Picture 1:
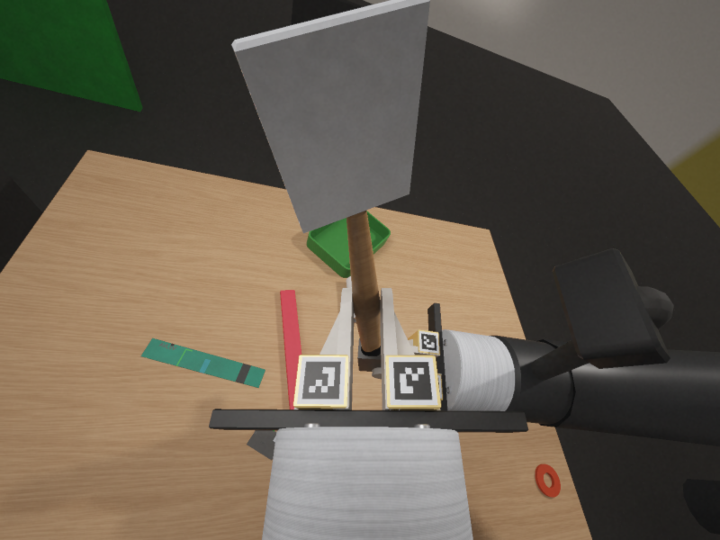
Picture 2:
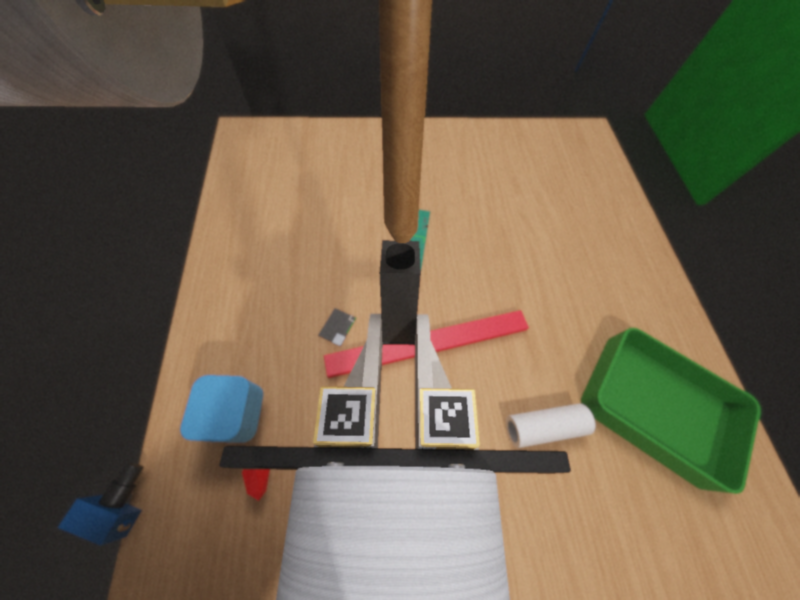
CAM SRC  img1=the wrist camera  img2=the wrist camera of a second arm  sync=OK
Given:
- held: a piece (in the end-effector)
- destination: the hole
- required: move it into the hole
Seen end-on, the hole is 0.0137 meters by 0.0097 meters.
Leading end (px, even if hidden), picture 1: (371, 345)
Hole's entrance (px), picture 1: (371, 348)
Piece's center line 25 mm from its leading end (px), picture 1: (369, 332)
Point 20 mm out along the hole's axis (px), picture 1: (371, 339)
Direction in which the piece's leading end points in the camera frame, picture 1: [0.06, 0.50, 0.86]
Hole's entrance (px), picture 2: (400, 255)
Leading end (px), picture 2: (400, 236)
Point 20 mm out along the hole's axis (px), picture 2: (401, 199)
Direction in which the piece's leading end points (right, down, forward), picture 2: [-0.02, 0.71, 0.71]
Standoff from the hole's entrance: 7.5 mm
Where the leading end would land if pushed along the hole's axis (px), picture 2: (399, 255)
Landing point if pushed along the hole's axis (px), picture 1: (371, 349)

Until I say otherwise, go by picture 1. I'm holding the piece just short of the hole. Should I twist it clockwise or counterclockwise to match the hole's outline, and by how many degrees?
Clockwise, 28 degrees.

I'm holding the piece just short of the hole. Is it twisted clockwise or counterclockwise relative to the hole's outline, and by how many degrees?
Counterclockwise, 28 degrees.

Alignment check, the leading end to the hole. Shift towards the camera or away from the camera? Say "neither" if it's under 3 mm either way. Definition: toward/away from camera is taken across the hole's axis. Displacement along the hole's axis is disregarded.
neither

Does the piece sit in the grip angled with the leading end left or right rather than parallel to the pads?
Right

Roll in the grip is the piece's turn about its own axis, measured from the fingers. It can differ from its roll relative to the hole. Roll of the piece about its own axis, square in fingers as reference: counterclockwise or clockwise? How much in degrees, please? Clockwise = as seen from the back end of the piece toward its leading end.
24° counterclockwise

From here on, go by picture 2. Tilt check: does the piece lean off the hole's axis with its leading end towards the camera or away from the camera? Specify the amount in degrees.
3° towards
